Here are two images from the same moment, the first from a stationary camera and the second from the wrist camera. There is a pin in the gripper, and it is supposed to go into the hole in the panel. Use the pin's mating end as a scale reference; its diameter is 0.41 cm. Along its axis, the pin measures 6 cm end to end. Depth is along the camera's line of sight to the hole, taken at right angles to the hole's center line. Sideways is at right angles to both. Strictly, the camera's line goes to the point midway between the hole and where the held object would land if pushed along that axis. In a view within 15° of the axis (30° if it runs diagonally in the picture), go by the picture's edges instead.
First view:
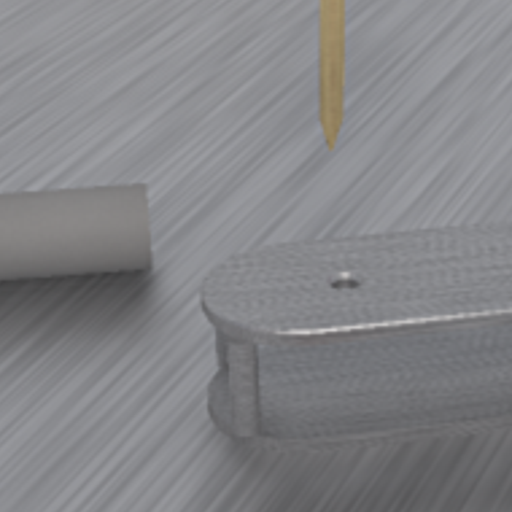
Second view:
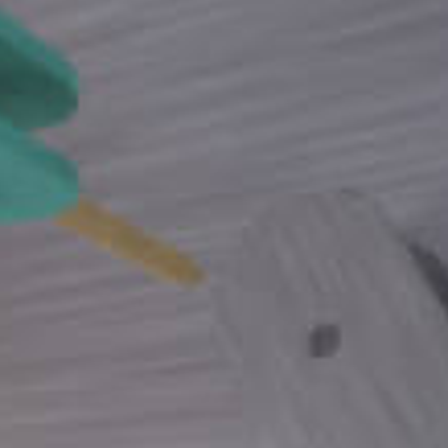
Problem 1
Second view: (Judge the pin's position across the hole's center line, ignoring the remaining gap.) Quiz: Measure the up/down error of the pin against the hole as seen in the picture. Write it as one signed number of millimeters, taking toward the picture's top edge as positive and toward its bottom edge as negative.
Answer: -2 mm
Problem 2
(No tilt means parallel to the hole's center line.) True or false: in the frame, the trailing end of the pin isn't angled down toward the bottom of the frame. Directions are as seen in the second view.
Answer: False
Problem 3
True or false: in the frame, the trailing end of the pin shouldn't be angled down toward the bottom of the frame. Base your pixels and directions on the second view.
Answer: True
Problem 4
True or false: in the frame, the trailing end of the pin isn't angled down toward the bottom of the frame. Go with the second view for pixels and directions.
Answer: False
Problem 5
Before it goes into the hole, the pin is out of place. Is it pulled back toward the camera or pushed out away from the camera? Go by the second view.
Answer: Pushed out
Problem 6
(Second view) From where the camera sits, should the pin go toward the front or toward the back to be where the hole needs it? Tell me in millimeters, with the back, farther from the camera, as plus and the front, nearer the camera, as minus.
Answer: -4 mm
